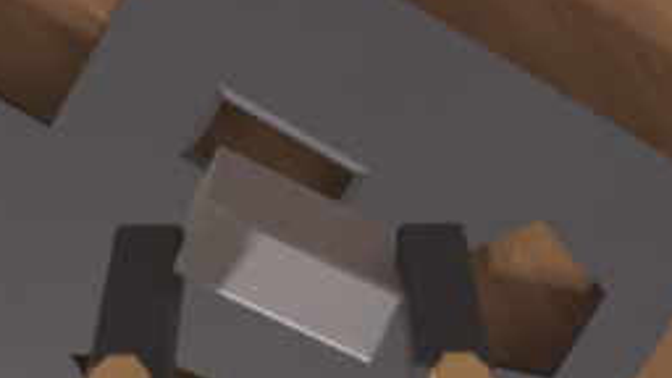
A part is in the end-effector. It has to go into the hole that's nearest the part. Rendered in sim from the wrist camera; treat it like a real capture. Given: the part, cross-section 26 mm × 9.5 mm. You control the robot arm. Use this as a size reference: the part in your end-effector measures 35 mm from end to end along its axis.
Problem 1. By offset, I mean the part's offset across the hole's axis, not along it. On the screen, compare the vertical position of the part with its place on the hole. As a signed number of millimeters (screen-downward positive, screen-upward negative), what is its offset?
-2 mm

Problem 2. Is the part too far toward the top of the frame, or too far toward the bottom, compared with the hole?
Too far toward the top

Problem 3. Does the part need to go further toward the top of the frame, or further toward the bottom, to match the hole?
Further toward the bottom

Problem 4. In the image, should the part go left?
Yes

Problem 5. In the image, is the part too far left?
No

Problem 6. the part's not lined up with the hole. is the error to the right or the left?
to the right

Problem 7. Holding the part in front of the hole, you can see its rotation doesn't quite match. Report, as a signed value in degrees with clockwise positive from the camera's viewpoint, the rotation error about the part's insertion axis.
-4 degrees

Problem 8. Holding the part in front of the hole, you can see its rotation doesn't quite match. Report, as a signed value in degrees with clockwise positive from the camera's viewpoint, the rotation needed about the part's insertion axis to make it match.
+4 degrees

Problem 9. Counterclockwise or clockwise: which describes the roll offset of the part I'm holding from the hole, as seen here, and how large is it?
Counterclockwise, 4°.

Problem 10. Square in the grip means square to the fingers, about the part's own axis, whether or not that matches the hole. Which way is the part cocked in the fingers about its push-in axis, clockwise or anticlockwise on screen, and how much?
clockwise, 26°

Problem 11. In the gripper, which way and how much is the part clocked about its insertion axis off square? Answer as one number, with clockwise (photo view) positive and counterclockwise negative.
26°
